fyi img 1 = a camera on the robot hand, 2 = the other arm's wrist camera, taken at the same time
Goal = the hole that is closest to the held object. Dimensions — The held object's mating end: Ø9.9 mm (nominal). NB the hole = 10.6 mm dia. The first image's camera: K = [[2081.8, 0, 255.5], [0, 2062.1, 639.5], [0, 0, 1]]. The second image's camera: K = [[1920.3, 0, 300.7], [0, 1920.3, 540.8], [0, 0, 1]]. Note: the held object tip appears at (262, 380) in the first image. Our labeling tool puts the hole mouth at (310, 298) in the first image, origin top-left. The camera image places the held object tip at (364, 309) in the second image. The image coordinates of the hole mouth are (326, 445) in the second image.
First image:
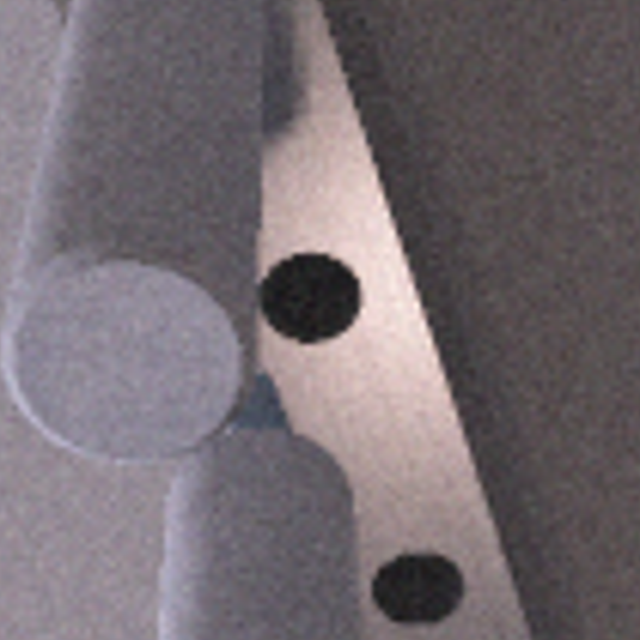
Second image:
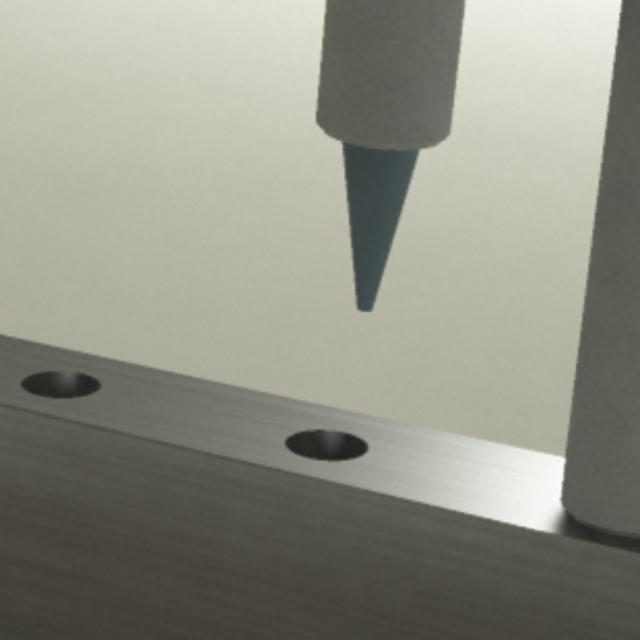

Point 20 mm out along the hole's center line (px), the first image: (312, 400)
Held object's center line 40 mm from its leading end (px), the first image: (260, 621)
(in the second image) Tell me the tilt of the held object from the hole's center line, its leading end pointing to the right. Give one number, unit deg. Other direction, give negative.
-1.4
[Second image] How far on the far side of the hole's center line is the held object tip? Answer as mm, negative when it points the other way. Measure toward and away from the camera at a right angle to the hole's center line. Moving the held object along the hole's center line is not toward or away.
3.3
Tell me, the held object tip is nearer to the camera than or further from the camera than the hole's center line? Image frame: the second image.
Further
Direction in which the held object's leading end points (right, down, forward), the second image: [-0.08, 0.90, 0.44]
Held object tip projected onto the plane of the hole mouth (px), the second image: (355, 437)
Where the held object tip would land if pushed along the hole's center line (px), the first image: (263, 294)
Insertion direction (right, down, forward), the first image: [0.01, -0.61, 0.79]
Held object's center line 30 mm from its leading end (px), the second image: (389, 66)
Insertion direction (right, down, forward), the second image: [-0.06, 0.91, 0.41]
